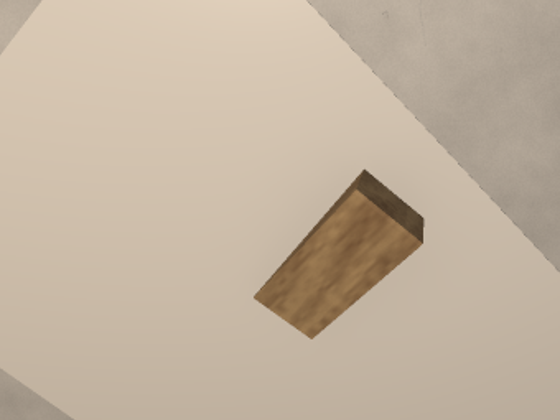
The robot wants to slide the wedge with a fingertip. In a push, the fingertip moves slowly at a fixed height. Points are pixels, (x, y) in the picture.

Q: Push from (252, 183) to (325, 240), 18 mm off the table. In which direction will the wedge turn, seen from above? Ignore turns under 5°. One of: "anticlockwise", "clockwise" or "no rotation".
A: no rotation

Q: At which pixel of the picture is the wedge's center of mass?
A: (349, 249)

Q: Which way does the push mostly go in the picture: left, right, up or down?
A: right
